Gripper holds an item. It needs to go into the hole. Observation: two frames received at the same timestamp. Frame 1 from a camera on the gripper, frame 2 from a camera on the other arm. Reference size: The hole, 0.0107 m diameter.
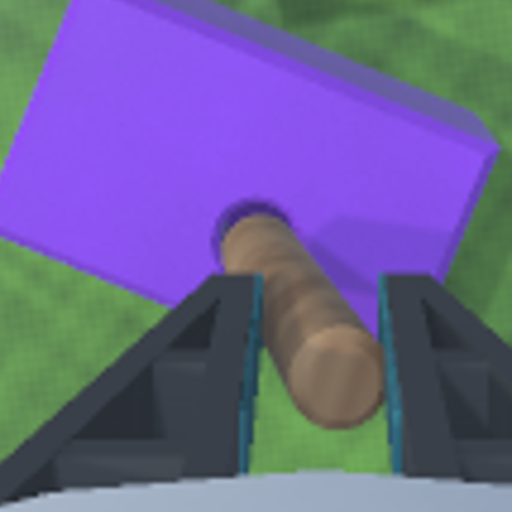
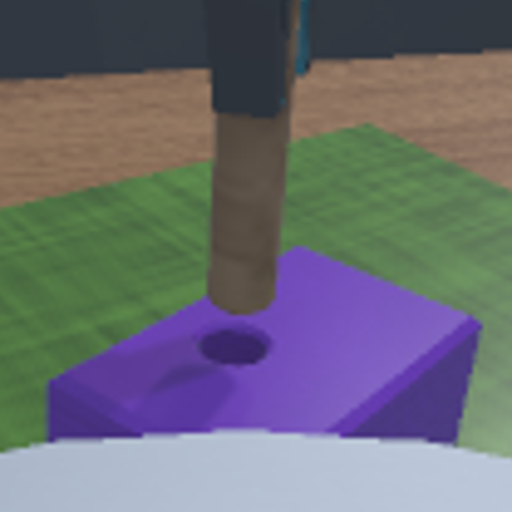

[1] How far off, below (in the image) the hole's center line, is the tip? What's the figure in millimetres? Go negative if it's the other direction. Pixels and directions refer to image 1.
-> -0.6
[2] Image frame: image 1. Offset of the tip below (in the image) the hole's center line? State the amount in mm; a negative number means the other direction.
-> -0.6
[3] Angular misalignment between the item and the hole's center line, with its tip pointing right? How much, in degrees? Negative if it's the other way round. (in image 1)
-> -10
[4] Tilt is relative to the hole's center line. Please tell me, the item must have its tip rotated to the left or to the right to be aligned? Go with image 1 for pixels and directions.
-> To the right.
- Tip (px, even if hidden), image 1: (258, 251)
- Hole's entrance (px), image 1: (257, 242)
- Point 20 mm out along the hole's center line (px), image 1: (251, 276)
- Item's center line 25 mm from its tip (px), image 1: (287, 296)
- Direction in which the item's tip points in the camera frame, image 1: [-0.18, -0.07, 0.98]
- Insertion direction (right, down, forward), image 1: [0.00, -0.07, 1.00]
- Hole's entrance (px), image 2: (232, 342)
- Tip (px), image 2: (240, 299)
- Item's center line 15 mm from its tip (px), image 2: (246, 218)
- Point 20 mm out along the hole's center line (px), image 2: (244, 227)
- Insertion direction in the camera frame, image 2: [-0.09, 0.93, 0.34]
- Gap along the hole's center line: 8.2 mm
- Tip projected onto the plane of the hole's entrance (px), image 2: (235, 345)
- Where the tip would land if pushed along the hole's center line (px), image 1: (260, 237)
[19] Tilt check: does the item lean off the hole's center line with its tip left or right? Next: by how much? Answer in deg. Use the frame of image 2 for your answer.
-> 2° right
